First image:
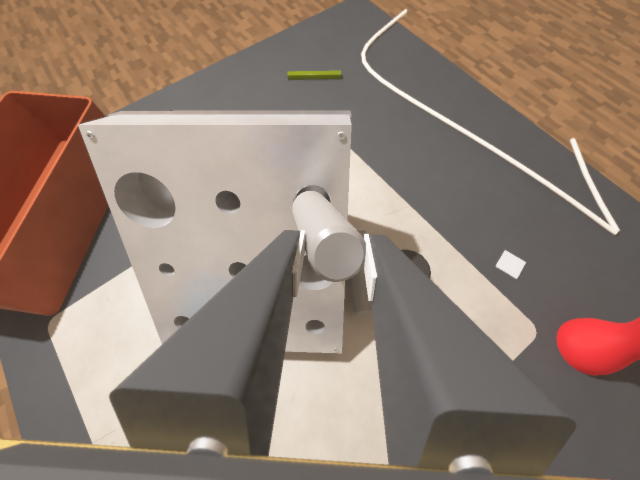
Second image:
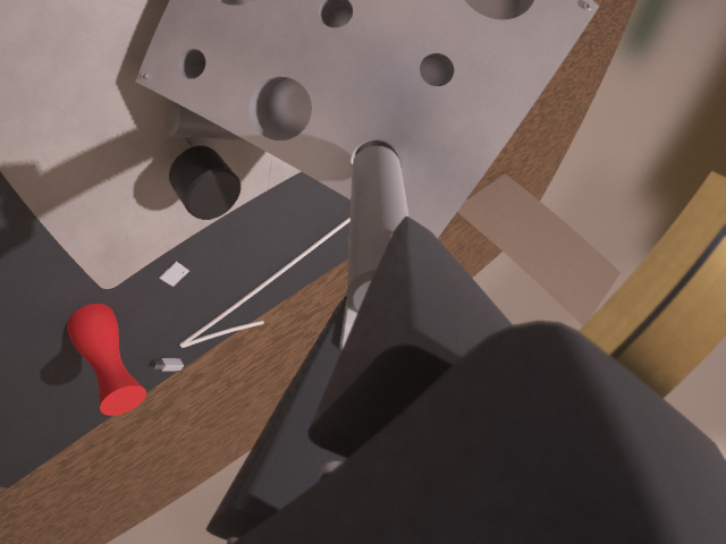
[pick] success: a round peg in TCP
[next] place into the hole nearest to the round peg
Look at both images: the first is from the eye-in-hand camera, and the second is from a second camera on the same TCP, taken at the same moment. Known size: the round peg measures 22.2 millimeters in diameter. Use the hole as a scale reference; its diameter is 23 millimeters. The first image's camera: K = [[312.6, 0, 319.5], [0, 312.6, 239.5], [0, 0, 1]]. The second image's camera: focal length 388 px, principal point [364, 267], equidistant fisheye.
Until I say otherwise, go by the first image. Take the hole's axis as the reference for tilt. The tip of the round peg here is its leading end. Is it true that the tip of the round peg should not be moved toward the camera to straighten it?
No
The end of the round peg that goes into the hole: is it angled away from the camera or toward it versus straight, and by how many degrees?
Away from the camera, 15°
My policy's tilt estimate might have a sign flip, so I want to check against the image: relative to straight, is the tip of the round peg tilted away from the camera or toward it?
The tip is tilted away from the camera.
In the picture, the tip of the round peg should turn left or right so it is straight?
right
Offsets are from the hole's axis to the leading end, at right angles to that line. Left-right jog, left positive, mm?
-1 mm
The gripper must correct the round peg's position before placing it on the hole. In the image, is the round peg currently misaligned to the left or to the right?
To the left
